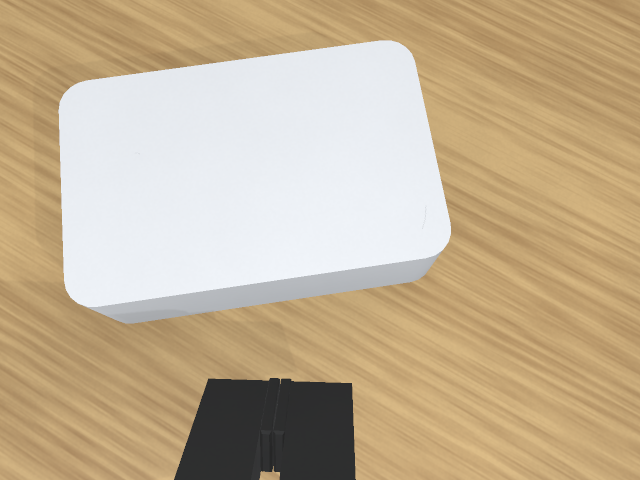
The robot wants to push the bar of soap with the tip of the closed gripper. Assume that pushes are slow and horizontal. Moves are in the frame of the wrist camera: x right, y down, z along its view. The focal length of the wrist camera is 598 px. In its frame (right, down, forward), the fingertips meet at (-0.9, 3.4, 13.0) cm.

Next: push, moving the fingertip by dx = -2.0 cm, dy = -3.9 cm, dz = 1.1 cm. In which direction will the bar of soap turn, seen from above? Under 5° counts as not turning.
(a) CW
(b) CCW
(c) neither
a
